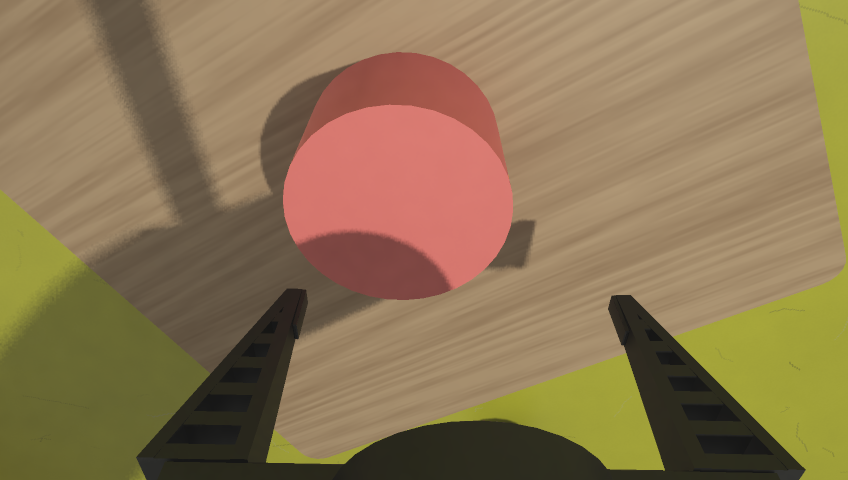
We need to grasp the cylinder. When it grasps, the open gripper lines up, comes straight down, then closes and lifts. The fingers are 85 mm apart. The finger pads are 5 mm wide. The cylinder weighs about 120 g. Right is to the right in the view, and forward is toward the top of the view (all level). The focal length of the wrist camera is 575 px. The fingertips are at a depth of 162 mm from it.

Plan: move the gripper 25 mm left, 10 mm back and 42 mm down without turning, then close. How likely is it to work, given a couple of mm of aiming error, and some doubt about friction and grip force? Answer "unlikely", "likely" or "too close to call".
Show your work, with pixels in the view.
Open fingertips: (261, 237) and (503, 242)
Their height above the table: 10 mm
Way in: clear.
The fingers overlap it by 31 mm from their tips.
They only catch its edge, so the first finger pushes it aside.
Answer: unlikely

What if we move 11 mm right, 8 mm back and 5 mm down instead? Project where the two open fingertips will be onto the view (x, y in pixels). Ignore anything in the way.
(350, 304) and (637, 310)

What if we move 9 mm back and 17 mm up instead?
(300, 363) and (618, 369)

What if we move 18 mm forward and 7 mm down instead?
(304, 227) and (615, 233)
